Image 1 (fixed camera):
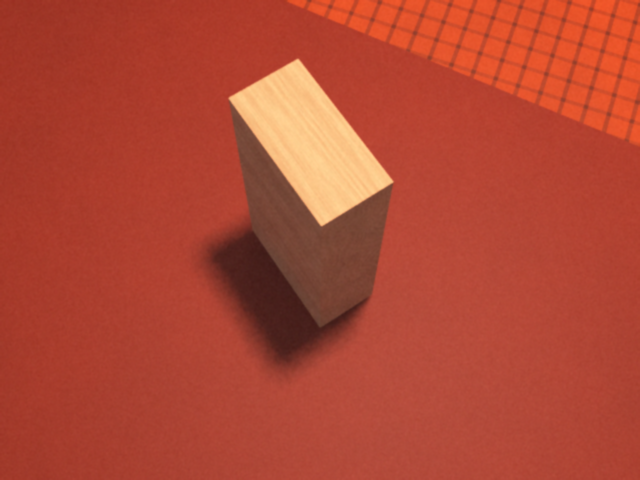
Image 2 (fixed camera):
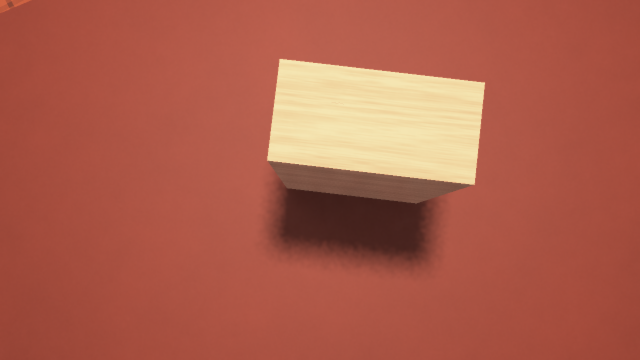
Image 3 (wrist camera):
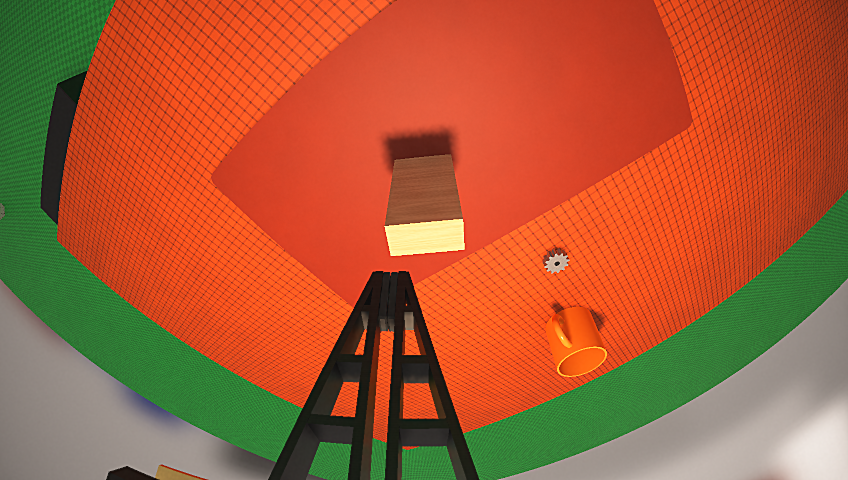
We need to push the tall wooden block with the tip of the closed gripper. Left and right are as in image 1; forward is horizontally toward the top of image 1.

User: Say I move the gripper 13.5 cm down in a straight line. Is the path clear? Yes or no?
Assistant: Yes
